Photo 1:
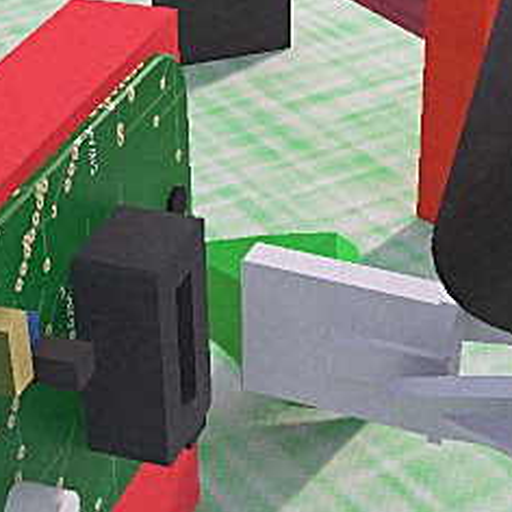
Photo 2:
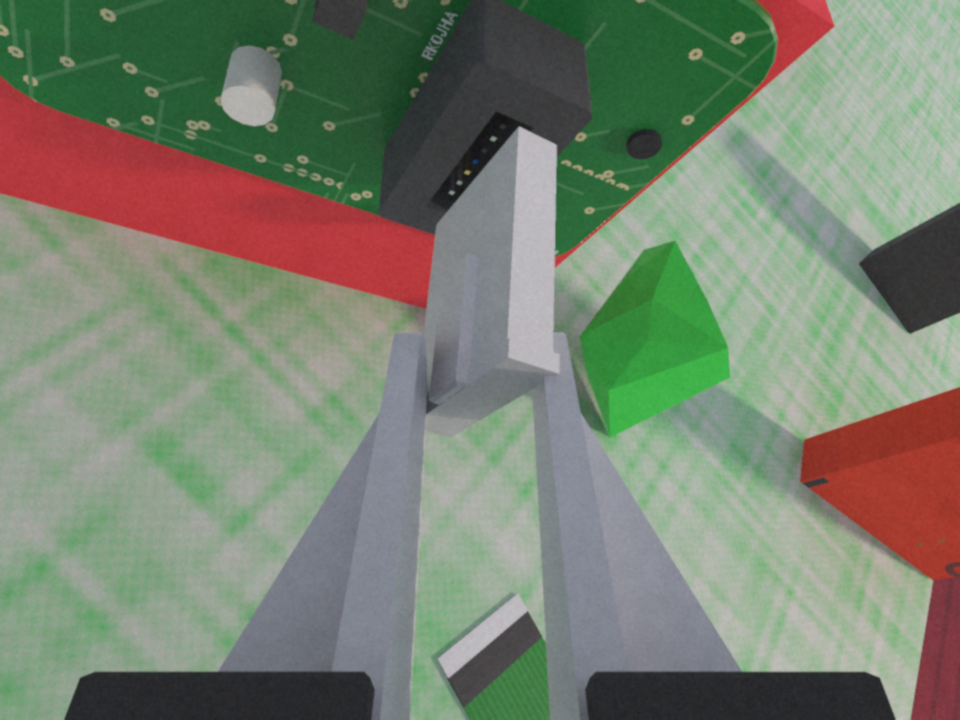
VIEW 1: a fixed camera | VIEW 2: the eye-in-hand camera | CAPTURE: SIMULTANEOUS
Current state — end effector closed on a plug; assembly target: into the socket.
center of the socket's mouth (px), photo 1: (186, 344)
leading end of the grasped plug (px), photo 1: (247, 316)
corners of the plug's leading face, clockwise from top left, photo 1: (255, 241), (253, 368), (239, 387), (240, 259)
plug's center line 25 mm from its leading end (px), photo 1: (425, 359)
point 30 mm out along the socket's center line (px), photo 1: (393, 383)
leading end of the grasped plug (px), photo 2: (491, 186)
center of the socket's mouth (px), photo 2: (475, 169)
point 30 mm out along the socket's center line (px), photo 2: (474, 361)
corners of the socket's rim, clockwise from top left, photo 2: (496, 111), (533, 127), (458, 217), (425, 206)
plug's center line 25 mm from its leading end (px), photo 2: (477, 369)
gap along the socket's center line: 10 mm
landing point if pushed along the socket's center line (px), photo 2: (490, 125)
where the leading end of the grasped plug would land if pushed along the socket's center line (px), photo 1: (177, 303)

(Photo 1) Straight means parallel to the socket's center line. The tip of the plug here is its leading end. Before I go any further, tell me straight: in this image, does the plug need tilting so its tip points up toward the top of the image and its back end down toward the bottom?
No

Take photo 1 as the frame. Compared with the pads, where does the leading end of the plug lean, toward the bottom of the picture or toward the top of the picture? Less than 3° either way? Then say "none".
up

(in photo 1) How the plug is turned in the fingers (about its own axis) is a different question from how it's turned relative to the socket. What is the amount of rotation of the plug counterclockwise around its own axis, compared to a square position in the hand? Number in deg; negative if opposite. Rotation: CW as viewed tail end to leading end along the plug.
-29.4

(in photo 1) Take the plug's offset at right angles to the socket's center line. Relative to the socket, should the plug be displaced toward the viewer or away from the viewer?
Away from the viewer

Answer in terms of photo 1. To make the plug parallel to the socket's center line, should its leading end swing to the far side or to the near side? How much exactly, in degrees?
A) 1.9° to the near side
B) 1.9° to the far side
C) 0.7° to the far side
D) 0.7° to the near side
A

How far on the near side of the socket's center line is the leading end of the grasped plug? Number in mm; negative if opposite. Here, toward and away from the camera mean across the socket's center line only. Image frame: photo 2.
8

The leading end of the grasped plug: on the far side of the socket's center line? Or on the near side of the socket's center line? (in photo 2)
near side
